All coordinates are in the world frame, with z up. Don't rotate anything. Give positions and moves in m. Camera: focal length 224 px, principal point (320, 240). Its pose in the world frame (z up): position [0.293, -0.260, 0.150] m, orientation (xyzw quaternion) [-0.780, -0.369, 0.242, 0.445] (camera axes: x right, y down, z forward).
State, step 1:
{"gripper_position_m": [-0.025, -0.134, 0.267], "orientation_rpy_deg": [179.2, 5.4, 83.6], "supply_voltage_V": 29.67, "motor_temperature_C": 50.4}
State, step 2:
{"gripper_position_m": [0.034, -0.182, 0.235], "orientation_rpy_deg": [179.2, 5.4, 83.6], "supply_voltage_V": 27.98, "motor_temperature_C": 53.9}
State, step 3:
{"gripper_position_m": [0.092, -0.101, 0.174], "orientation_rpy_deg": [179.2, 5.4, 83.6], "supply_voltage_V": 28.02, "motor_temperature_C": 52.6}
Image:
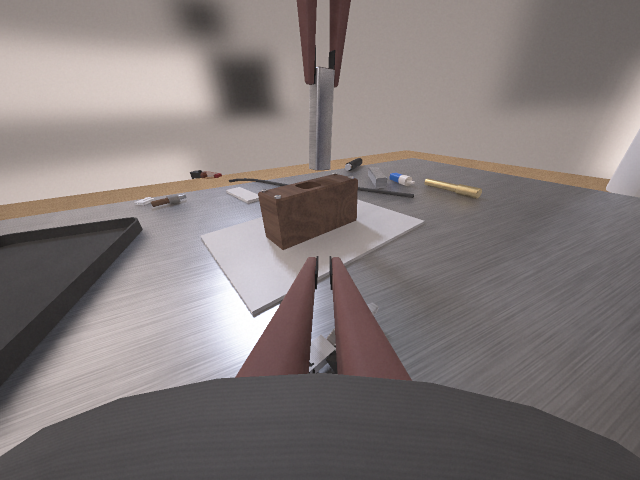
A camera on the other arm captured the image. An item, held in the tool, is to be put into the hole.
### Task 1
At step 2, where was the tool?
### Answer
[0.034, -0.182, 0.235]
